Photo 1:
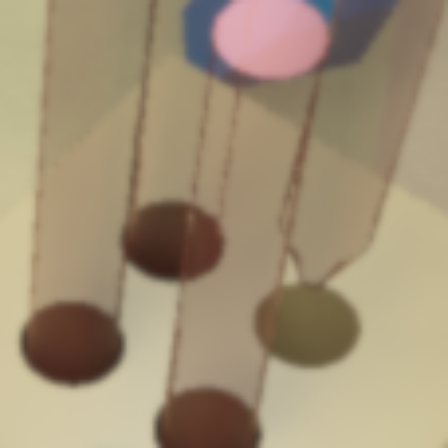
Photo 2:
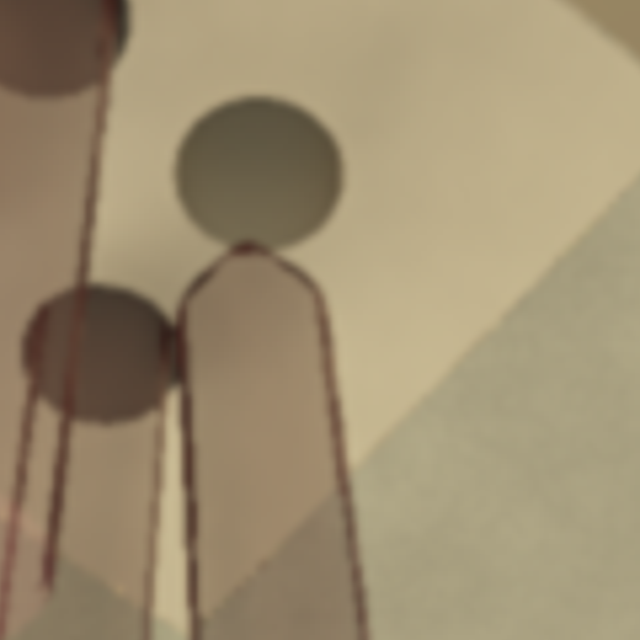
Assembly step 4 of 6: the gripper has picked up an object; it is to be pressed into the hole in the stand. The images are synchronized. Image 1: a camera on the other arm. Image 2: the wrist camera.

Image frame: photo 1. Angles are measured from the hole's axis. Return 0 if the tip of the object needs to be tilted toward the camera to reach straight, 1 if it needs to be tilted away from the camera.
1
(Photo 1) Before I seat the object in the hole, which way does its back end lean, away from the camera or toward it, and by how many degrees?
Away from the camera, by 2 degrees.
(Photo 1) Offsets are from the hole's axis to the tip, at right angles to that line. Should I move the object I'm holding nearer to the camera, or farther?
I should move it farther.
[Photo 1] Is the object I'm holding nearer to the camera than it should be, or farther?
It's nearer than it should be.
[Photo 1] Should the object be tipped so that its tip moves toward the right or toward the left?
Its tip should move toward the right.
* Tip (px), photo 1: (311, 280)
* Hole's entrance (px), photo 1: (306, 325)
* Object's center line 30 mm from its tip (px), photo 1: (375, 55)
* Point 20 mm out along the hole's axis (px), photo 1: (333, 191)
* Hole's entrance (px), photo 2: (259, 176)
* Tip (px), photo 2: (247, 257)
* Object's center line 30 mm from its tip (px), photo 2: (271, 544)
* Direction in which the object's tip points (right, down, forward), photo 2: [-0.05, -0.67, 0.74]
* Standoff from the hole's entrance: 8.1 mm
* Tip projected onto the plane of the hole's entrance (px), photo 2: (249, 189)
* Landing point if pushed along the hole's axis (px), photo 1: (301, 332)
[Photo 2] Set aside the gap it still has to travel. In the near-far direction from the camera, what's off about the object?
It's too far from the camera.
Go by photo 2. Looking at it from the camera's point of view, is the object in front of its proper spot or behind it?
behind
